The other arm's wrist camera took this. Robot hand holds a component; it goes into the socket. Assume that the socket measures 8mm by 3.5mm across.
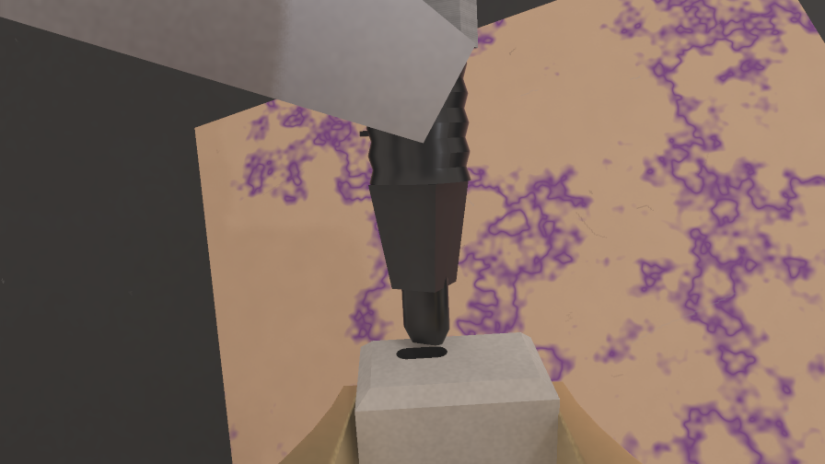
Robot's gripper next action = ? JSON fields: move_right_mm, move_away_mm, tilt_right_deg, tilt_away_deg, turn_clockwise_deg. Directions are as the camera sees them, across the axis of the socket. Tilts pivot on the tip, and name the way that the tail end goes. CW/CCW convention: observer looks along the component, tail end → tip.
{"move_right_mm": -0.9, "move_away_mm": -1.2, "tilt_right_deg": 0, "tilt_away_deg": -10, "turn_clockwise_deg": -31}

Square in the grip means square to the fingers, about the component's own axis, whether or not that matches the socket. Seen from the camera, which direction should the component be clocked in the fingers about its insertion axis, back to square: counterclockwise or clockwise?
counterclockwise

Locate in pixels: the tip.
[427, 341]

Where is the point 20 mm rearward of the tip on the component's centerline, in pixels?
[421, 215]

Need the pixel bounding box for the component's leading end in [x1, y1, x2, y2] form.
[411, 338, 443, 345]

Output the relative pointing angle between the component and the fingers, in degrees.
60

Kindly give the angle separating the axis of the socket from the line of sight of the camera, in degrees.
60

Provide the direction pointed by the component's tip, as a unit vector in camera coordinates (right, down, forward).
[0.05, 0.99, 0.15]

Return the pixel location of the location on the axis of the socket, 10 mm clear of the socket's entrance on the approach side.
[419, 293]

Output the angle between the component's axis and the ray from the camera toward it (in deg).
71

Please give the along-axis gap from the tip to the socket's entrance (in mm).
1

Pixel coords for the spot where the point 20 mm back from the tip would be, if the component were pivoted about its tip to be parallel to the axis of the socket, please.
[422, 220]

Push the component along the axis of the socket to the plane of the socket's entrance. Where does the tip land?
[427, 348]

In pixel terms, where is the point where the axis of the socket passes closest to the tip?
[421, 345]
